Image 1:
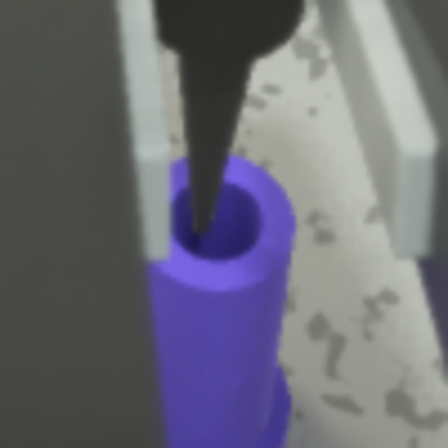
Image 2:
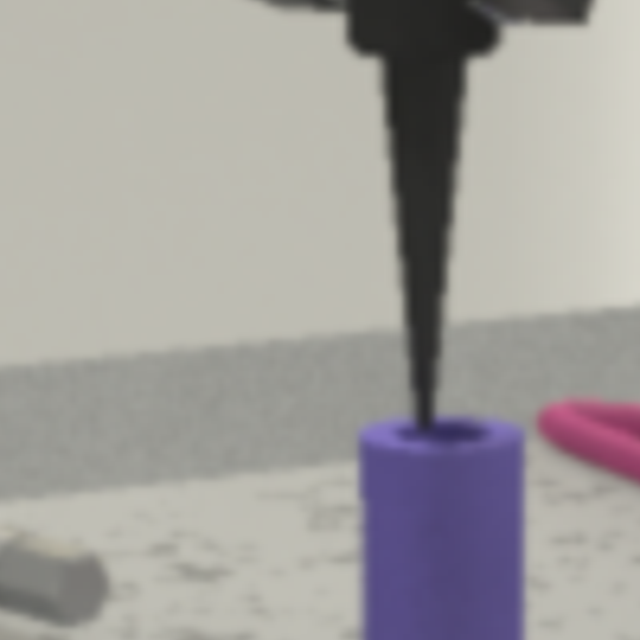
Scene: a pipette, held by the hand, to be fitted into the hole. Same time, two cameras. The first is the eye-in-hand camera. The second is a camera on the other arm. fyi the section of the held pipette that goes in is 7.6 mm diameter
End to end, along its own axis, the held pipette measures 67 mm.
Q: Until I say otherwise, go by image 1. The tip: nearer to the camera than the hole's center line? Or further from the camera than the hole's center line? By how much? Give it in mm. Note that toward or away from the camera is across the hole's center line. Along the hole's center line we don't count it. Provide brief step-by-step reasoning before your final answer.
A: Image 1: tip at (201, 228), hole at (215, 219)
Image 2: tip at (423, 431), hole at (442, 433)
Let g be the gap along the axis, d the offset away from image 1's camera, and s the offset to the right in image 1
s ≈ -1.1 mm
In image 1 it looks -0.9 mm out along the axis: 0.54 g + 0.84 d = -0.9
In image 2 it looks 0.2 mm out along the axis: 0.98 g + 0.14 d - 0.15 s = 0.2
Solving: g = 0.2 mm, d = -1.2 mm
So: Nearer, 1.2 mm

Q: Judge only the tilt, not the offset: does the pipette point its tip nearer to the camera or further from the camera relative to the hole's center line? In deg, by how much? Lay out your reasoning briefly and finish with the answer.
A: Tip at (201, 228)
30 mm back along its center line: (218, 21)
If it were straight, that would be at (217, 22)
The difference has a component of 0.2 px further from the camera
At about 9.92 px/mm, that's 0.2 / 9.92 = 0.0 mm
Its top leans asin(0.0 / 30) = 0° that way
So: 0 degrees

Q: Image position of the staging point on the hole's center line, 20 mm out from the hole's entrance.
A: (226, 87)

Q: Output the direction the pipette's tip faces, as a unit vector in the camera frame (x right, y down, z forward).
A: [0.00, 0.71, 0.70]

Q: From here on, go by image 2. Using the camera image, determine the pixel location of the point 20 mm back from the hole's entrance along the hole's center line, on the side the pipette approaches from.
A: (443, 201)

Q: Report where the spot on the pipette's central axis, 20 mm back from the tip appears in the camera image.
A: (424, 199)

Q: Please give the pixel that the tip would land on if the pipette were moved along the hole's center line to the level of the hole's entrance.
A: (423, 433)

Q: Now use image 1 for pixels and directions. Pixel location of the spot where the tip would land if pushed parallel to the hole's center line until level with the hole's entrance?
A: (201, 229)

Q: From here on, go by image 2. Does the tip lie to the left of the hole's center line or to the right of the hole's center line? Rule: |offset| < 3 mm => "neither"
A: neither

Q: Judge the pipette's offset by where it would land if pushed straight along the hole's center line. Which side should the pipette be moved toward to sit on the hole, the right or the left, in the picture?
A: right
